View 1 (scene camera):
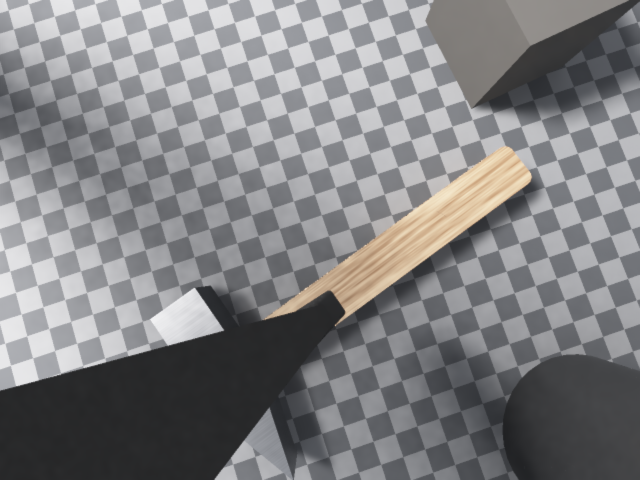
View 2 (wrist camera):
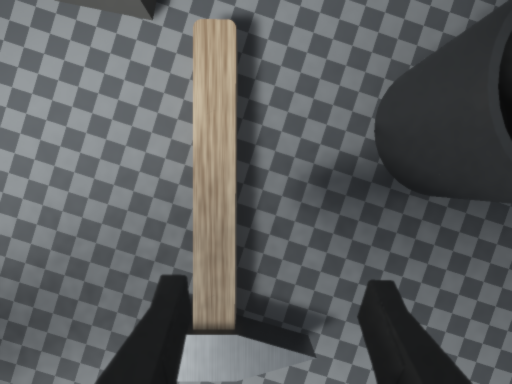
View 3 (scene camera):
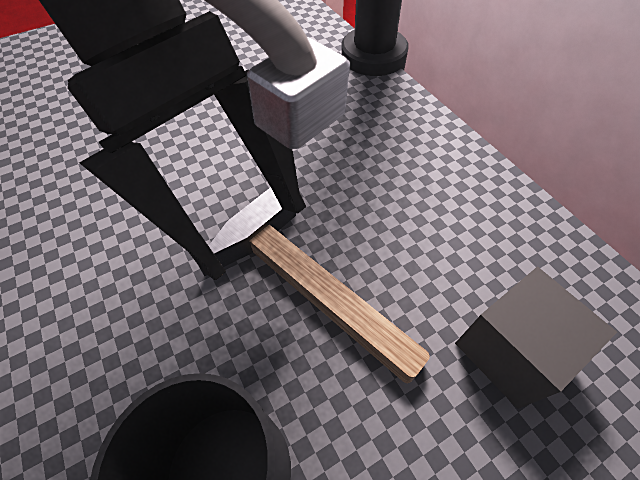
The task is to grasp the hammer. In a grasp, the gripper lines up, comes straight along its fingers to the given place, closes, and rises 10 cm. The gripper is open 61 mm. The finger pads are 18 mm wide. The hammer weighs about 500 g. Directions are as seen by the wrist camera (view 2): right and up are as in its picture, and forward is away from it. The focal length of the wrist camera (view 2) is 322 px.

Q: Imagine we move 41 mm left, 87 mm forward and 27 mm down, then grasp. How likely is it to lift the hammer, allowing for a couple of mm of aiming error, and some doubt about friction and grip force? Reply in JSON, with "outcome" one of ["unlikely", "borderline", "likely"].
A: {"outcome": "unlikely"}

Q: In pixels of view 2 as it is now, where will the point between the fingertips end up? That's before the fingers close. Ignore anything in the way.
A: (202, 295)
